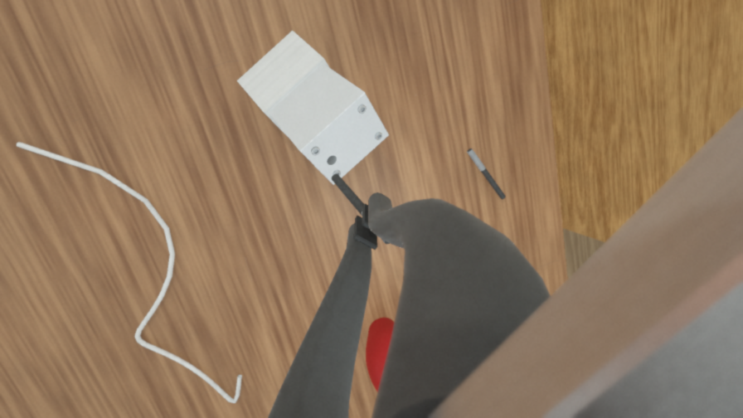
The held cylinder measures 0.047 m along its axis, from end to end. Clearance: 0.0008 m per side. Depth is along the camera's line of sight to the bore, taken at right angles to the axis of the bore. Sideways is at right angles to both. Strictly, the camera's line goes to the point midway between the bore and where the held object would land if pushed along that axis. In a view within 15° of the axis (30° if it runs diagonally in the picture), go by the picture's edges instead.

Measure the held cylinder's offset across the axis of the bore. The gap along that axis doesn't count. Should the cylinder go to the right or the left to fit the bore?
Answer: It should go to the right.
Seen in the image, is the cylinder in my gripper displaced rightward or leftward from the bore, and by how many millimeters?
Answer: Leftward, 4.4 mm
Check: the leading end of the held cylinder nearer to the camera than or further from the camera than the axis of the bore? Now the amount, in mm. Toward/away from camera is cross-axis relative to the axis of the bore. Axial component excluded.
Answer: Nearer, 3.6 mm
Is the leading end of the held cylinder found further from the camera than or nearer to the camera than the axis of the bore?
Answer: Nearer
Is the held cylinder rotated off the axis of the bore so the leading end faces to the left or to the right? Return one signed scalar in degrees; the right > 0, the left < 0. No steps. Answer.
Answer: 0
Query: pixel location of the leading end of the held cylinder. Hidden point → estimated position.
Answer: (334,176)
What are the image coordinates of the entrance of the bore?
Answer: (331,160)
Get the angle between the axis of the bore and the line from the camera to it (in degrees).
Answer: 40 degrees
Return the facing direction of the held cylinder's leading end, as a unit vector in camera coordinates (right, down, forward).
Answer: [-0.53, -0.59, 0.61]
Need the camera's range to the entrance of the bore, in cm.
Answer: 15.9 cm
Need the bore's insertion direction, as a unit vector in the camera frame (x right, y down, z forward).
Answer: [-0.53, -0.59, 0.61]
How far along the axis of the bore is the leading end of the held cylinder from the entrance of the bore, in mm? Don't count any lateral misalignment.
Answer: 14.3 mm
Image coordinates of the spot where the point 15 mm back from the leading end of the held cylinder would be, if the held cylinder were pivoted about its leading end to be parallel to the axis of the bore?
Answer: (349,194)
